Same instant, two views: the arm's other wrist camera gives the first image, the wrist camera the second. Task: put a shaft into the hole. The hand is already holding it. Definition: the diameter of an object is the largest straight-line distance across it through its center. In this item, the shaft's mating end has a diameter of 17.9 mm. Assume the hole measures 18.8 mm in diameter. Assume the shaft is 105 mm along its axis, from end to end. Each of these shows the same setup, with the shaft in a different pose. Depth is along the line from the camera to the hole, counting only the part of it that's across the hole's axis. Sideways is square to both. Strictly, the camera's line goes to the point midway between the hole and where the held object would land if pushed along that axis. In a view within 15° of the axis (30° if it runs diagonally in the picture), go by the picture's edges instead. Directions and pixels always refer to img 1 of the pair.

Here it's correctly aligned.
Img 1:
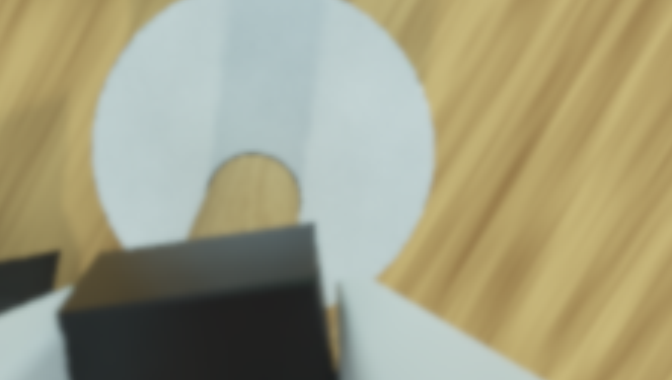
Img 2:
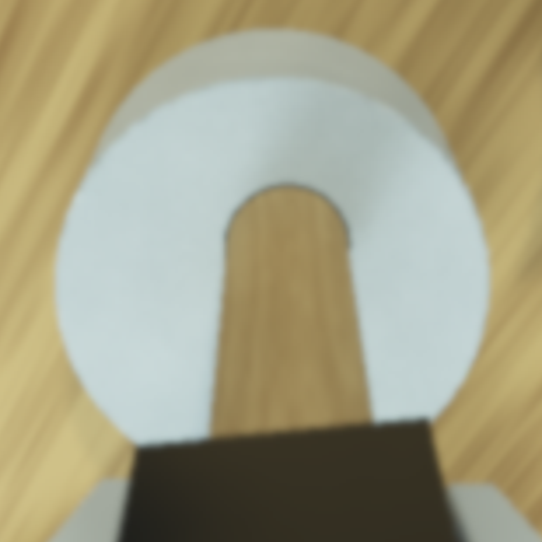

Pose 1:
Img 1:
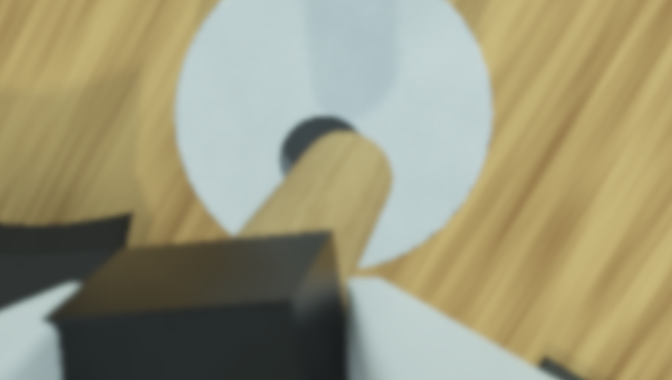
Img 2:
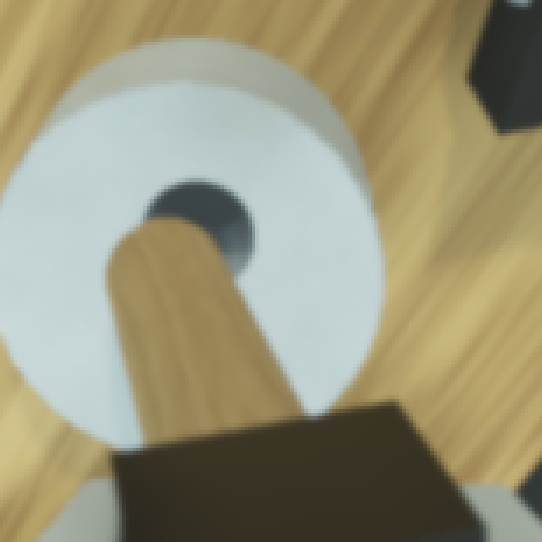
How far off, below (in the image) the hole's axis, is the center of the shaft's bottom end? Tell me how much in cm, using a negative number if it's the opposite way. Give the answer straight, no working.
0.03

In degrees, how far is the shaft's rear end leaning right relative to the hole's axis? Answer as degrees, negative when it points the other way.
-11.0

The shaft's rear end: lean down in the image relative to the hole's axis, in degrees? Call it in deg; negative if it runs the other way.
3.4
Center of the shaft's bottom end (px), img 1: [346, 177]
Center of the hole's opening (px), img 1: [323, 159]
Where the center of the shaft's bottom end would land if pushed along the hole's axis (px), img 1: [342, 161]

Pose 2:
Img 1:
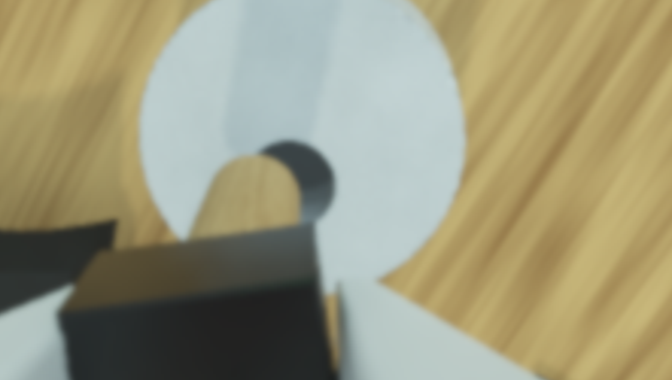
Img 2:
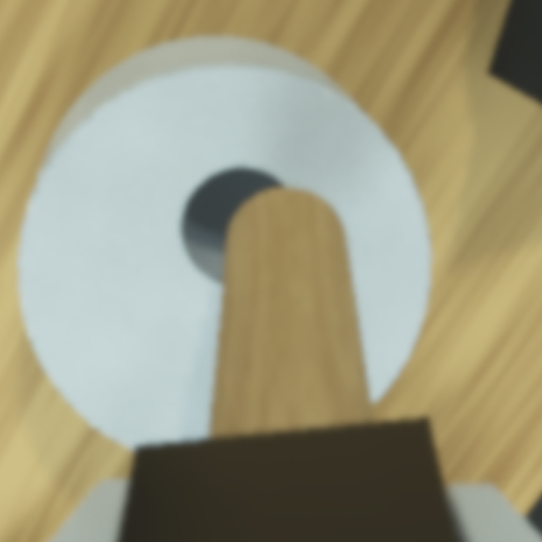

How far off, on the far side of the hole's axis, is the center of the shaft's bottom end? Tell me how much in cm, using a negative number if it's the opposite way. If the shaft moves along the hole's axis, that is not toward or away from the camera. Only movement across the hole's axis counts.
0.25

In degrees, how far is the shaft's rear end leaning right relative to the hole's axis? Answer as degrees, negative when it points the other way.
3.3

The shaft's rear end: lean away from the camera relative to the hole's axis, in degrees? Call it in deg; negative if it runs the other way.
-6.1
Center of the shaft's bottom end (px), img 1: [253, 200]
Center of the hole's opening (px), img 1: [290, 185]
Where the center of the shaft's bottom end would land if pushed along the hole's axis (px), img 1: [260, 185]

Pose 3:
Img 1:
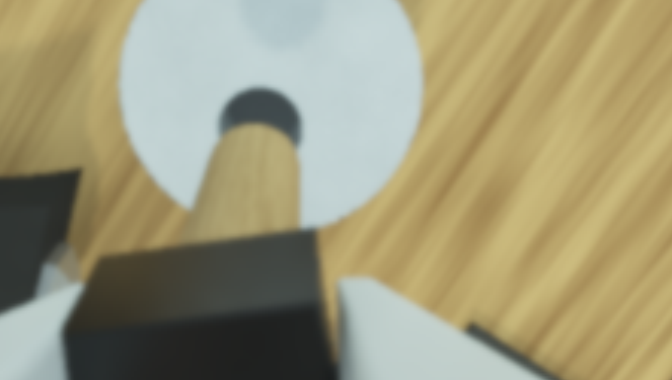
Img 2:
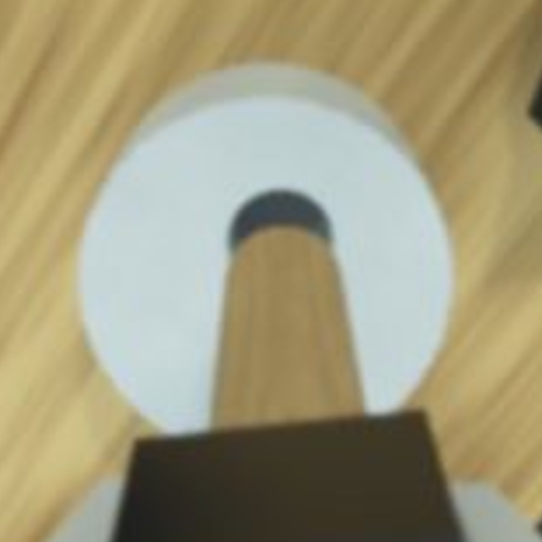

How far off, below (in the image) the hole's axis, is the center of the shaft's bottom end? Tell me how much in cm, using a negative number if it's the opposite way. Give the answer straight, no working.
0.22

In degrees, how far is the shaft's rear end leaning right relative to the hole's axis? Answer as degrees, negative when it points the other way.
0.0

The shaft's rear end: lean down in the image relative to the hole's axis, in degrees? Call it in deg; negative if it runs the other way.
1.2
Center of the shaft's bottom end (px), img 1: [254, 170]
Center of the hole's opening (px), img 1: [260, 129]
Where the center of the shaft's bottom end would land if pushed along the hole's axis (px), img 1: [259, 139]
